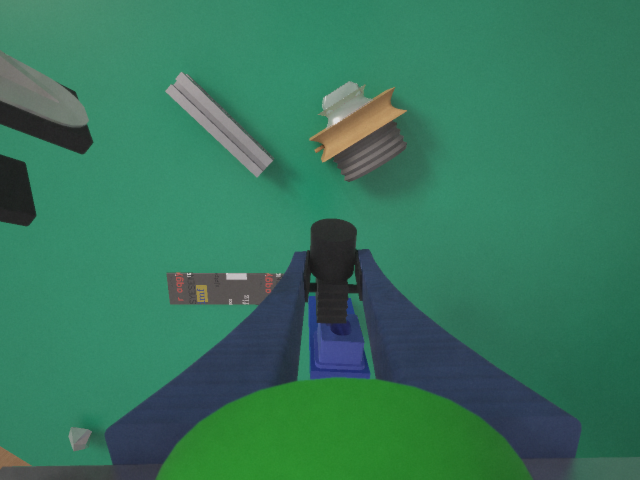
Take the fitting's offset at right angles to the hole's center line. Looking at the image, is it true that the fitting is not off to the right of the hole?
Yes

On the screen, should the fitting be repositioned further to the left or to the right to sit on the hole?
It should be repositioned further to the right.

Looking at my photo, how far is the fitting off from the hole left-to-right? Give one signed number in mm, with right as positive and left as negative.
-7 mm

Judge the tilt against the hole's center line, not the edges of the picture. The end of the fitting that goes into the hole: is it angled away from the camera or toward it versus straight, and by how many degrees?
Away from the camera, 8°

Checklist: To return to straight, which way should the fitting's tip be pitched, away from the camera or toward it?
The tip should be pitched 8° toward the camera.

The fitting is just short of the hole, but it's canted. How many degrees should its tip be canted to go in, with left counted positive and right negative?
+2°

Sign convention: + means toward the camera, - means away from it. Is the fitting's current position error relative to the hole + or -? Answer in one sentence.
The error is +.

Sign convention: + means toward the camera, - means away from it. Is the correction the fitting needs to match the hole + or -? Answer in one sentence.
The correction is -.

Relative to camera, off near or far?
Near
